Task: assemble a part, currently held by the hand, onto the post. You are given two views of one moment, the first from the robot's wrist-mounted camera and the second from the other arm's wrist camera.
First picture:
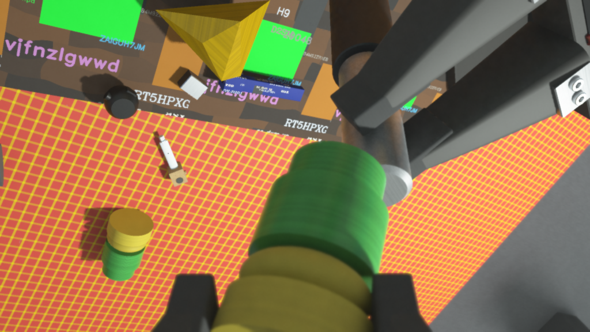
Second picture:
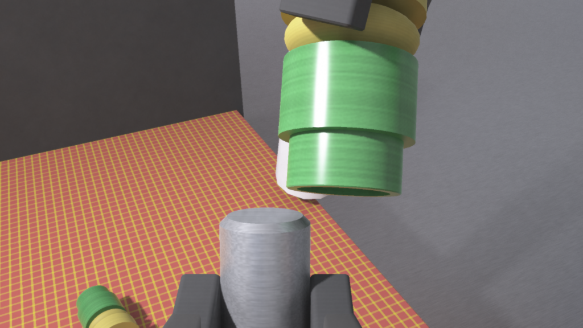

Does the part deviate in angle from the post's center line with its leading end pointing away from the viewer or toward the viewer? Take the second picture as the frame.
toward

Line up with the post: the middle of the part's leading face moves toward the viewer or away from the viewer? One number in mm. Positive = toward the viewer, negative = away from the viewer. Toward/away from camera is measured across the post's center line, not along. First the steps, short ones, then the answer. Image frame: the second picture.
The second picture: leading end at (343, 191), post at (265, 215)
The first picture: leading end at (337, 172), post at (378, 191)
Let g be the gap along the axis, d the offset away from the second picture's camera, and s the offset to the right in the second picture
s ≈ 20.9 mm
In the second picture it looks 6.1 mm out along the axis: 0.98 g + 0.21 d - 0.02 s = 6.1
In the first picture it looks -12.4 mm across the axis (right is positive): -0.95 d - 0.3 s = -12.4
Solving: g = 5.3 mm, d = 6.5 mm
Answer: +6.5
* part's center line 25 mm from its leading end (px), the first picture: (319, 237)
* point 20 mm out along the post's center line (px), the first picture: (383, 238)
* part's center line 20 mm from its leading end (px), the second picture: (347, 120)
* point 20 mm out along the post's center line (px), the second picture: (264, 139)
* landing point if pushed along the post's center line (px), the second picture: (342, 210)
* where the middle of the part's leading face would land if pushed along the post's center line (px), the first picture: (337, 161)

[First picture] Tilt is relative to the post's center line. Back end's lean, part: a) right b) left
b

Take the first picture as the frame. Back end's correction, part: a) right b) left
a
